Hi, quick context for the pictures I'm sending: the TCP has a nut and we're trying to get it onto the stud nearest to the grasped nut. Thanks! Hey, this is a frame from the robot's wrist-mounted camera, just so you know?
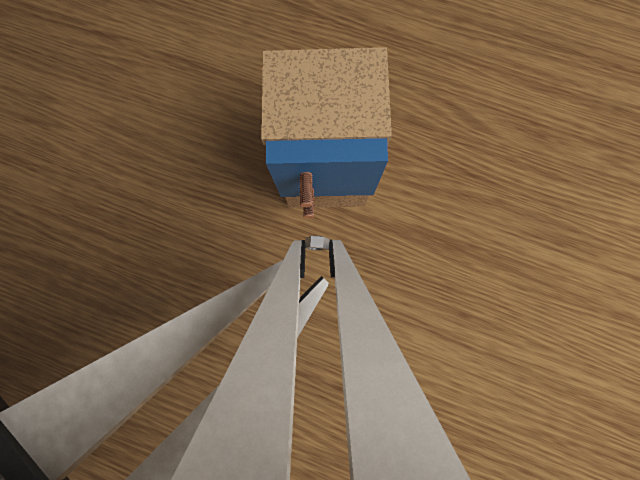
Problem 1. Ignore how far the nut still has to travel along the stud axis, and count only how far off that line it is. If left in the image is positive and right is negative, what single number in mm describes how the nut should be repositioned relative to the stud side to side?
+5.1 mm
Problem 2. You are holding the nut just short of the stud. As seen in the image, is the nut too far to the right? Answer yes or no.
Yes
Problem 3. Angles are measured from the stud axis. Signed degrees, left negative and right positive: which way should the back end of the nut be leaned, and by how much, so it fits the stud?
+5°
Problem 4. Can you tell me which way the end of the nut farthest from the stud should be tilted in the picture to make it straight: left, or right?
Right
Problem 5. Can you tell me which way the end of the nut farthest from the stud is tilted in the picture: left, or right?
Left
